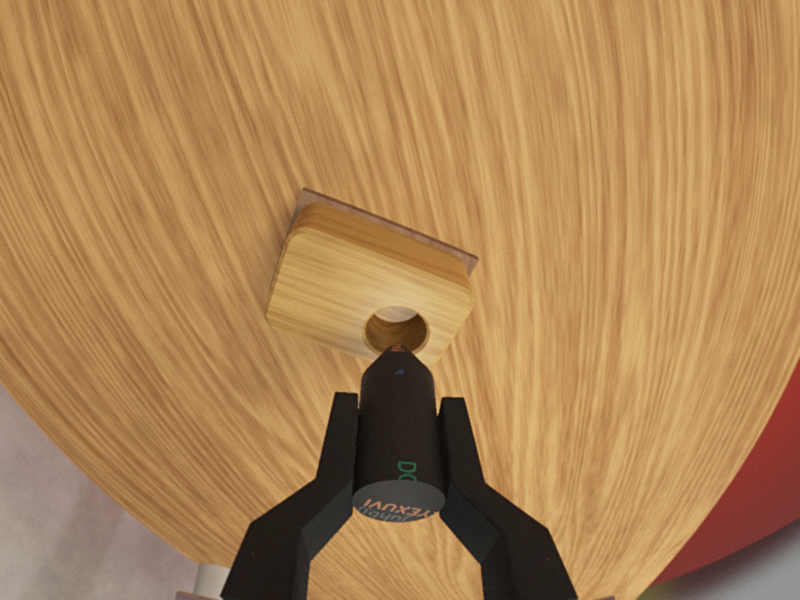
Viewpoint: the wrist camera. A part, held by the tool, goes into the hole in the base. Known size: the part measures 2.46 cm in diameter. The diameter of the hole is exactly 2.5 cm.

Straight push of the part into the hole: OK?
Not yet. Move the part 4 mm to the far side. Then guide it straight in.
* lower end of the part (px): (397, 354)
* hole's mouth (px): (396, 333)
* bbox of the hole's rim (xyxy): [364, 308, 427, 357]
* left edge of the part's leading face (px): (383, 354)
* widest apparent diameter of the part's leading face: 27 px
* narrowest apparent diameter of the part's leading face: 20 px
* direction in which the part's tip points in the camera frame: [-0.01, -0.57, 0.82]
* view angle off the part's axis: 42°
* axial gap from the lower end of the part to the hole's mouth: 17 mm
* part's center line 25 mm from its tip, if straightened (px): (397, 406)
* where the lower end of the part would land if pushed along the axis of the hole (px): (397, 326)
